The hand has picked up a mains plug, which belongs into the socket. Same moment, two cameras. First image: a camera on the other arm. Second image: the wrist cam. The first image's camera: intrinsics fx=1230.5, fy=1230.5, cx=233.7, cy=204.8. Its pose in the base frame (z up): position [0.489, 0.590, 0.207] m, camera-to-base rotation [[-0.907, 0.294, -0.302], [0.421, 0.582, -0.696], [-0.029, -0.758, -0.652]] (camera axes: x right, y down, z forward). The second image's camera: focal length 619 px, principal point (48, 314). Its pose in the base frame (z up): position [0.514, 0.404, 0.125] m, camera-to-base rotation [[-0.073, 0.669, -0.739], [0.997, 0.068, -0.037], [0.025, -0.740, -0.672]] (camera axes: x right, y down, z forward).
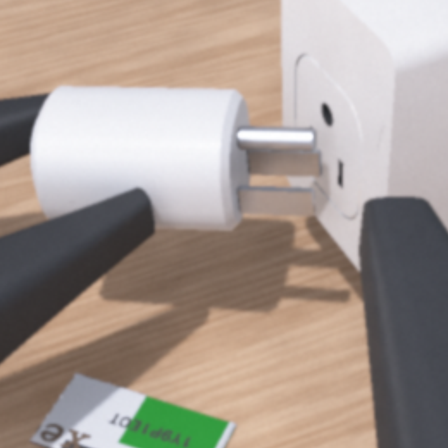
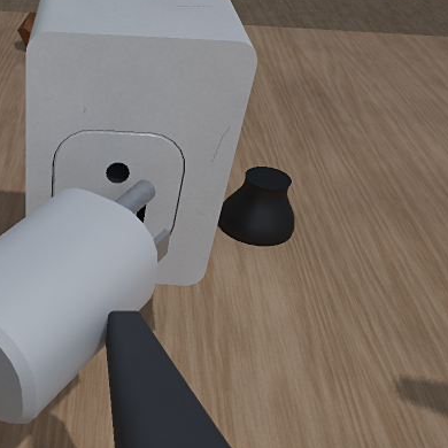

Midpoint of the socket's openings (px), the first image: (326, 137)
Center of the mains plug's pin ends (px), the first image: (316, 162)
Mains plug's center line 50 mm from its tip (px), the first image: (79, 155)
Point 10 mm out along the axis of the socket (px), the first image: (283, 151)
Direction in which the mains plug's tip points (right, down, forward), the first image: [0.98, 0.04, -0.18]
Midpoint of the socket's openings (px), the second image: (115, 196)
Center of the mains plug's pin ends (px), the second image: (144, 211)
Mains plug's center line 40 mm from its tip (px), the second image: (29, 312)
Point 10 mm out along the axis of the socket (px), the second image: (115, 220)
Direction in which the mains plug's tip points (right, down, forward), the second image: [0.62, -0.56, 0.55]
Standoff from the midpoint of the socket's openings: 0.57 cm
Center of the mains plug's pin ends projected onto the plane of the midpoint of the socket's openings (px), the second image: (143, 197)
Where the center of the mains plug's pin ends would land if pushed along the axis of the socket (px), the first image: (341, 154)

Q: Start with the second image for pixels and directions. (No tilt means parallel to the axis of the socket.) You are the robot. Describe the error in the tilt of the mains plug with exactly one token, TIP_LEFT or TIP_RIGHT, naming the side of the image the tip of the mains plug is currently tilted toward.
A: TIP_RIGHT

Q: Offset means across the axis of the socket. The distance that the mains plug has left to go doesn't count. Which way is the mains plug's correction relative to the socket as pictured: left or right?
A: Left

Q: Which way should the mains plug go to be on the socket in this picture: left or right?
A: left

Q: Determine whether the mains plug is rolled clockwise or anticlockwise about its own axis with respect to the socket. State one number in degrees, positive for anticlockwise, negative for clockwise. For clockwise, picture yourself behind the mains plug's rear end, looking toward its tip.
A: 1

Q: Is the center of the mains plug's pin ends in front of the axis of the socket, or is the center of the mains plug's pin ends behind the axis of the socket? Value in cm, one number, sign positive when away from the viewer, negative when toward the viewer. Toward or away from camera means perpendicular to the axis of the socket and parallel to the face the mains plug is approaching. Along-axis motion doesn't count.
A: 0.10

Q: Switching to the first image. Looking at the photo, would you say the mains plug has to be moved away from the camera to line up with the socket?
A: Yes

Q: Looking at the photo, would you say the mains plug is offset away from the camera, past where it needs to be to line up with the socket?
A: No

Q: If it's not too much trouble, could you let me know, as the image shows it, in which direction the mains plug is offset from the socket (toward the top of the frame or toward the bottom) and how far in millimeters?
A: Toward the bottom of the frame, 4.3 mm

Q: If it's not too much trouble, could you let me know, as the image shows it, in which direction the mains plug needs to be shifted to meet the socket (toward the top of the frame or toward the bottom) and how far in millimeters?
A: Toward the top of the frame, 4.3 mm
